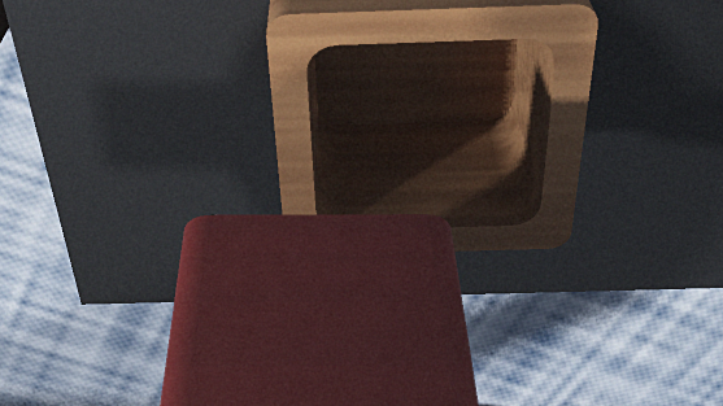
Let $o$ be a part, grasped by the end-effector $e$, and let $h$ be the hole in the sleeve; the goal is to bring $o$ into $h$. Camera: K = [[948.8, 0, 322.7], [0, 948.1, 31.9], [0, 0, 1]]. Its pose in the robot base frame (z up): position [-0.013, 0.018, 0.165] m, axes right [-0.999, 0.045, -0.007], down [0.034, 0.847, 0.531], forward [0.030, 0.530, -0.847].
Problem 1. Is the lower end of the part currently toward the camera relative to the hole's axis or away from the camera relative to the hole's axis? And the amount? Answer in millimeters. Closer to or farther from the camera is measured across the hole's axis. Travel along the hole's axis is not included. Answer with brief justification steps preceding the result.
Leading end at (317, 300), hole at (429, 141)
Gap along the axis ≈ 26.1 mm
Pushed straight in, it lands at (319, 173)
Its miss has a component of 26.4 px away from the camera
Scale that way ≈ 4.97 px/mm
Offset = 26.4 / 4.97 = 5.3 mm
Answer: away, 5.3 mm
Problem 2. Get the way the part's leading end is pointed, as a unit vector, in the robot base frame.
[0.02, -0.08, -1.00]
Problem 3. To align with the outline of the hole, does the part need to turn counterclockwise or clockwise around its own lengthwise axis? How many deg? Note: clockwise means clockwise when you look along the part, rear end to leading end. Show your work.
Across its leading end, its midline runs from (191, 301) to (442, 299)
Matched to the hole, that would run from (192, 305) to (442, 295)
So it's rolled about 3° clockwise
Answer: counterclockwise, 3°
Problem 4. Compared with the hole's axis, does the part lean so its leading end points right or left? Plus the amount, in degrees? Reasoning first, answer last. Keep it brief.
Leading end at (317, 300)
10 mm back along its center line: (317, 365)
If it were straight, that would be at (316, 361)
The difference has a component of 1.0 px right
At about 7.92 px/mm, that's 1.0 / 7.92 = 0.1 mm
Its rear end leans asin(0.1 / 10) = 1° that way, so its leading end points left
Answer: left, 1°
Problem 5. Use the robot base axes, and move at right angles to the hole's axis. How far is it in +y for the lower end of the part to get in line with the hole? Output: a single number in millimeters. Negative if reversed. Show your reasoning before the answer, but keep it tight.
Move right ≈ 17.4 mm, along [-1.00, -0.03, 0.00]
Move away from the camera ≈ -5.3 mm, along [-0.03, 1.00, 0.00]
y: 17.4 × -0.03 + -5.3 × 1.0 = -5.8 mm
Answer: -5.8
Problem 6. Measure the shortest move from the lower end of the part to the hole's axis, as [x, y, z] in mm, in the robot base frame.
[-17.2, -5.8, 0.0]
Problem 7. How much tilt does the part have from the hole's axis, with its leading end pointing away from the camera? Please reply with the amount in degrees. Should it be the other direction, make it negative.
-5
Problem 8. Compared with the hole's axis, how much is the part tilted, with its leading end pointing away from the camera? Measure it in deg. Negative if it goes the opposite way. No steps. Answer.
-5
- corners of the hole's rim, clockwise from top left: (304, 46), (558, 37), (539, 224), (317, 231)
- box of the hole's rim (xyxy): [304, 37, 558, 231]
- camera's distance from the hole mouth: 14.8 cm
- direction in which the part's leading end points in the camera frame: [-0.01, -0.60, 0.80]
